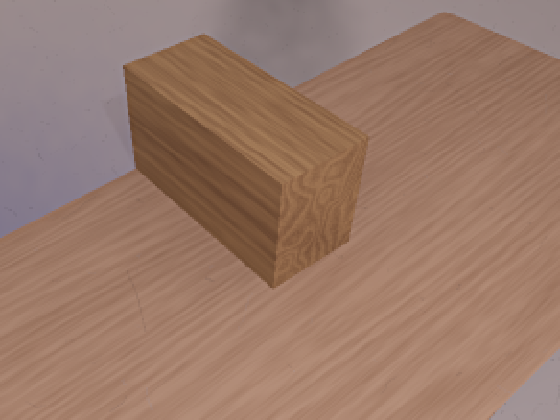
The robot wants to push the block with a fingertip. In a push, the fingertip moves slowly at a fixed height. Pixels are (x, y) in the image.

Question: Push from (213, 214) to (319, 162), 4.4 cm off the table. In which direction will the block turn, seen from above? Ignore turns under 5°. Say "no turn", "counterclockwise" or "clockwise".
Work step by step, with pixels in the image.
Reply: In the image, it goes mostly right.
The center of mass is at (236, 154). Projected to the push's height, it's at (237, 142).
The push's line passes below the center of mass.
Pushing right, below the center of mass, turns it counterclockwise.
Answer: counterclockwise
